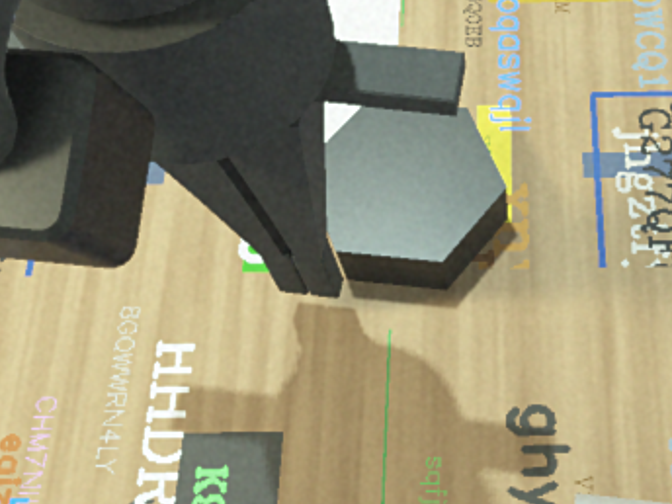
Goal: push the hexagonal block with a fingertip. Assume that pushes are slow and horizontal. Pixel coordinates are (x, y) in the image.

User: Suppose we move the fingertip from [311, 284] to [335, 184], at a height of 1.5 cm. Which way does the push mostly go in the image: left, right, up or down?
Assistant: up

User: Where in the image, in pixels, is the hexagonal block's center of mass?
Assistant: [407, 193]

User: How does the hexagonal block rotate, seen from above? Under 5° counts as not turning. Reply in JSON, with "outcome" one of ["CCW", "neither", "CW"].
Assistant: {"outcome": "CW"}
